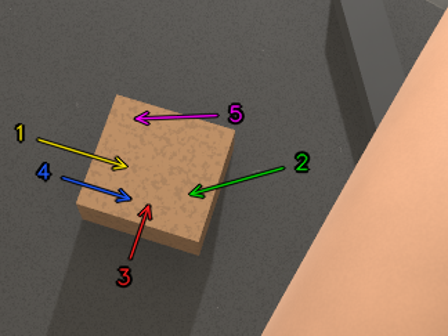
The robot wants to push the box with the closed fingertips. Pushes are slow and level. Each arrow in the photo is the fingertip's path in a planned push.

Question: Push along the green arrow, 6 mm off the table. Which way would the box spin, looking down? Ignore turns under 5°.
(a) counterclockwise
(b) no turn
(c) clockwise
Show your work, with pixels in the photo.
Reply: The push goes from (283, 168) to (190, 194).
In the photo, it goes mostly left.
The center of mass is at (157, 175). Projected to the push's height, it's at (158, 180).
The push's line passes below the center of mass.
Pushing left, below the center of mass, turns it clockwise.
Answer: c
